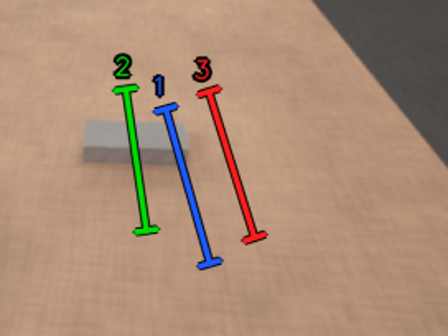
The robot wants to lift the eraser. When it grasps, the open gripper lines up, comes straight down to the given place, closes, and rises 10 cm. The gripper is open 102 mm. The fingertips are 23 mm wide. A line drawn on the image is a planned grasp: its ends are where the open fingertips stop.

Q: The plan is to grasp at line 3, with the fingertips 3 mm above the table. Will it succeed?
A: No
